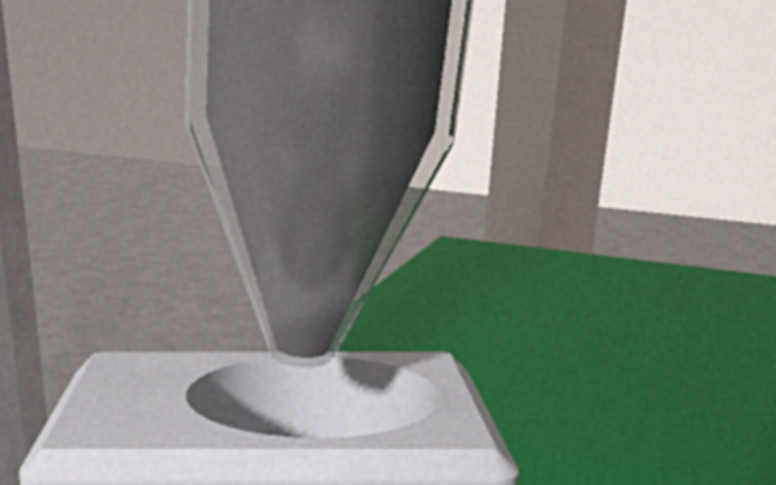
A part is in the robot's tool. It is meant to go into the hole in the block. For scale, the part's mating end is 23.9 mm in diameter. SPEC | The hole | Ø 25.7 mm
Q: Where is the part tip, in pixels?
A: [301, 355]

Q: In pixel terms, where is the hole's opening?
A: [312, 392]

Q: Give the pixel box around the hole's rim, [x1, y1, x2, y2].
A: [185, 356, 440, 437]

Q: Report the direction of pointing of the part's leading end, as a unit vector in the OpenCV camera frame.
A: [-0.07, 0.88, 0.47]

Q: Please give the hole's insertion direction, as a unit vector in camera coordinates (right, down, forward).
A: [0.00, 0.92, 0.40]

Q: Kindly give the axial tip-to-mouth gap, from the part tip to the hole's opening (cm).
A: 0.44

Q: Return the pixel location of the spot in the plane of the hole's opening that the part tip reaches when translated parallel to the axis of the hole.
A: [301, 398]

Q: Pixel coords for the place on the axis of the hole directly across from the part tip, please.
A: [313, 350]

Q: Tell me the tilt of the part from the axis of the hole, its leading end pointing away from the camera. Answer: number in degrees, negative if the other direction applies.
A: 5

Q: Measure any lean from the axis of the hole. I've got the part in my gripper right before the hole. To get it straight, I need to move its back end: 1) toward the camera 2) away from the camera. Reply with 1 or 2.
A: 2

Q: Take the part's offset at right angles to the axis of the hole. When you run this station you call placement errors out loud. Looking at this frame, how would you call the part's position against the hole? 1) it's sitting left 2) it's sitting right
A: 1

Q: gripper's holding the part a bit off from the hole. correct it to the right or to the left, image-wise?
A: to the right

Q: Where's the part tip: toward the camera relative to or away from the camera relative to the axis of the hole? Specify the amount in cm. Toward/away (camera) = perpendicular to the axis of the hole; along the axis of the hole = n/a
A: 0.19 cm toward

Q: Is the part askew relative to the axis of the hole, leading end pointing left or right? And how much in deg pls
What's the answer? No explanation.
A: 4° left

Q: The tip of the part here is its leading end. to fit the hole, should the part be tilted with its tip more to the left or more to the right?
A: right
